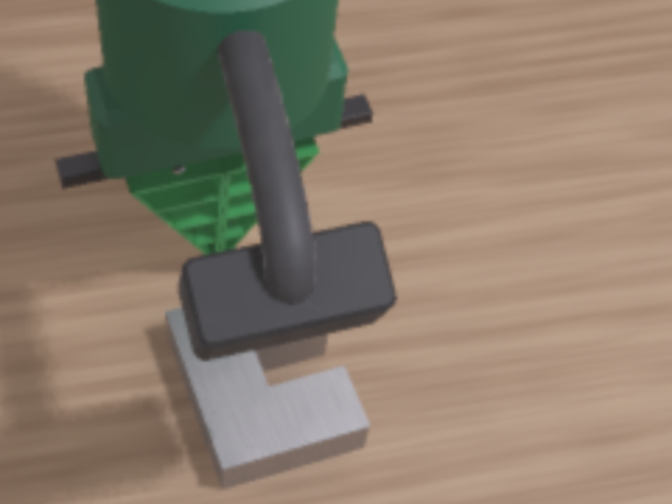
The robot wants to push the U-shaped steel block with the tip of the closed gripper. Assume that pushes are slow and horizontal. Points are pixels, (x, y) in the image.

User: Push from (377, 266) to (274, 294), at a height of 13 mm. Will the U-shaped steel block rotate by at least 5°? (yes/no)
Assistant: yes
